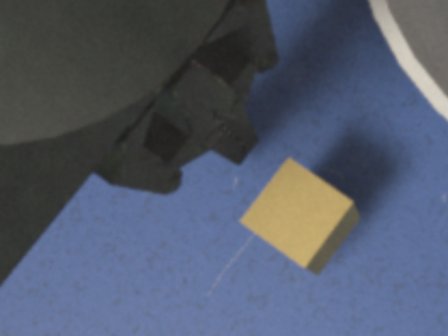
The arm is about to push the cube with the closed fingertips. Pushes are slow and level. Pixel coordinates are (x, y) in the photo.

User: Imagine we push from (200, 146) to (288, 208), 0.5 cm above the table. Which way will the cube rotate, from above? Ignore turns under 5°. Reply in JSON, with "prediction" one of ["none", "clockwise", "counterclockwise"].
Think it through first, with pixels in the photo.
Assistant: In the photo, it goes mostly right.
The center of mass is at (304, 219). Projected to the push's height, it's at (307, 223).
The push's line passes through the center of mass.
Pushing right, through the center of mass, slides it with almost no turn.
Answer: {"prediction": "none"}
